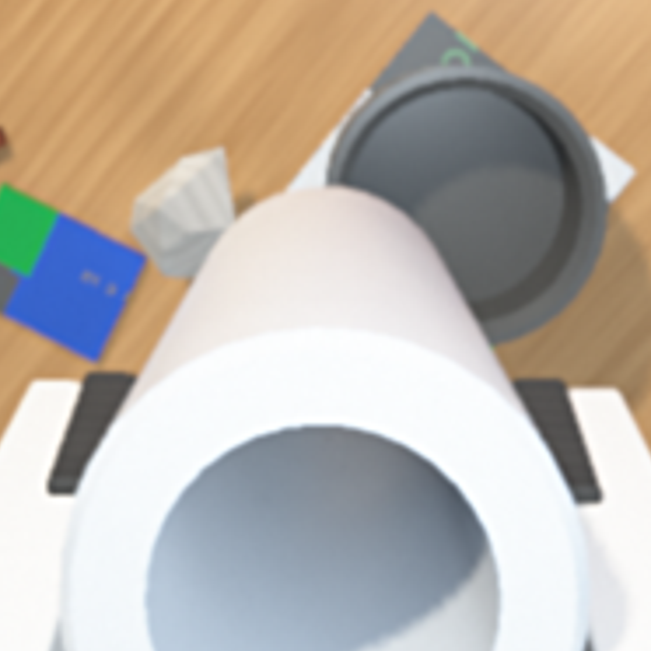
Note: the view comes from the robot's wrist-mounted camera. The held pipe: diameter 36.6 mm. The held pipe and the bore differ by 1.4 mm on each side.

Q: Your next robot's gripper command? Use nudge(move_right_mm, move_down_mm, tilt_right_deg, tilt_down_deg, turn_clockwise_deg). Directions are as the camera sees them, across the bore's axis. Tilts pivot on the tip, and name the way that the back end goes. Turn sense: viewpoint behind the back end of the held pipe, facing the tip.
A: nudge(23.4, -11.4, 0, 0, 0)

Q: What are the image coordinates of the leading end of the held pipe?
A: [323, 315]

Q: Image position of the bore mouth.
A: [465, 207]

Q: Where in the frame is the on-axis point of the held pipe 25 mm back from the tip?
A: [323, 355]

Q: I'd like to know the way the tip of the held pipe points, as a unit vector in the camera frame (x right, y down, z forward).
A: [0.02, -0.03, 1.00]

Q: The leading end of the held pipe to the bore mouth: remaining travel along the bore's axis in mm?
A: Unclear when looking along the axis: about 20 to 44 mm. A side view would help.
